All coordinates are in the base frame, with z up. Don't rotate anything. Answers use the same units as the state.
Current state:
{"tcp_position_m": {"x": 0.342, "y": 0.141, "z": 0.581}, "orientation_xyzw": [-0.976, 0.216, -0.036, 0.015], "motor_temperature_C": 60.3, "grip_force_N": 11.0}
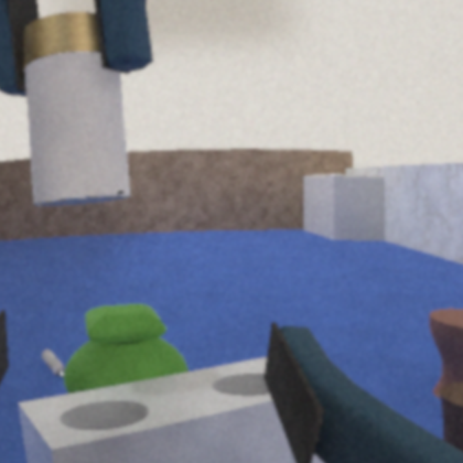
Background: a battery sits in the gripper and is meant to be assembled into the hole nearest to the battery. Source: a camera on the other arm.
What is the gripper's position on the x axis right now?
0.342
